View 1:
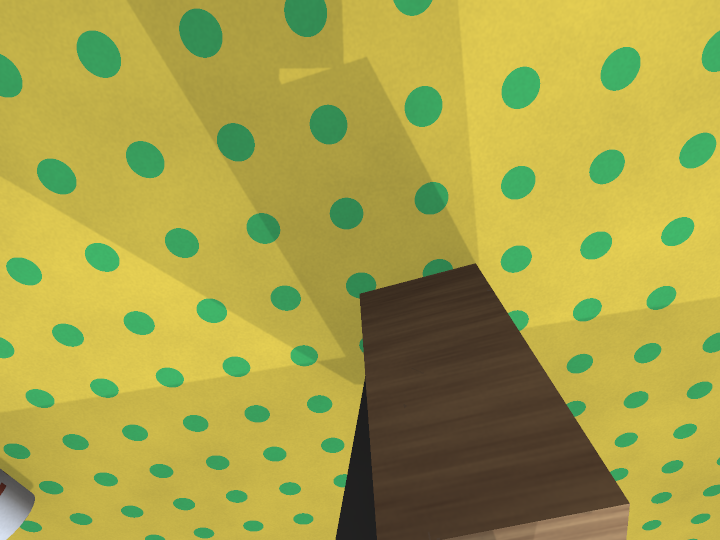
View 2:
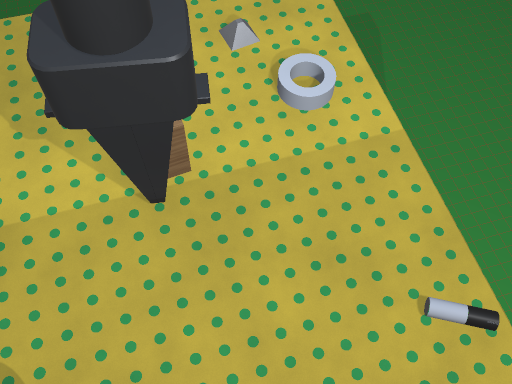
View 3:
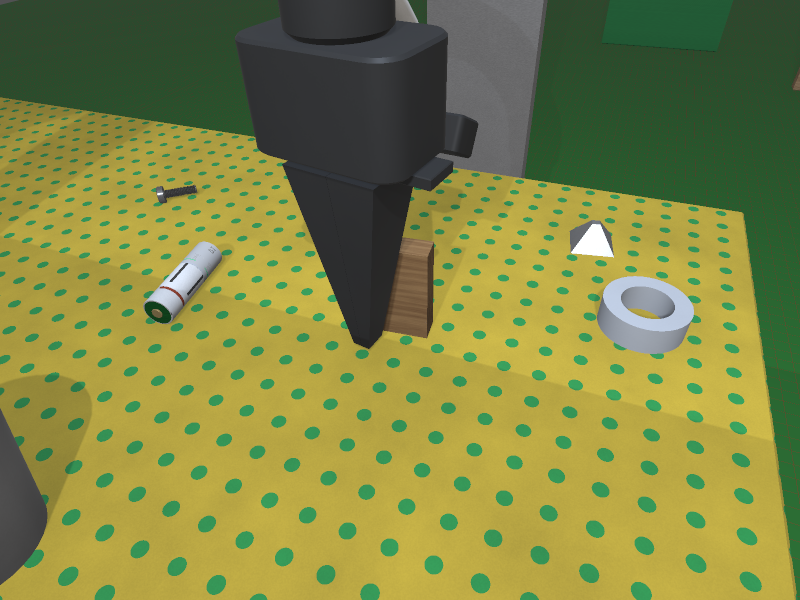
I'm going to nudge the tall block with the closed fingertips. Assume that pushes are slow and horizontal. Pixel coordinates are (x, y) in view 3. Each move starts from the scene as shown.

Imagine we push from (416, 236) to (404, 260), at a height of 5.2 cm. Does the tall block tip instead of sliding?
Yes.

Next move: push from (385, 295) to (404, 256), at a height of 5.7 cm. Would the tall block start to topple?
Yes.
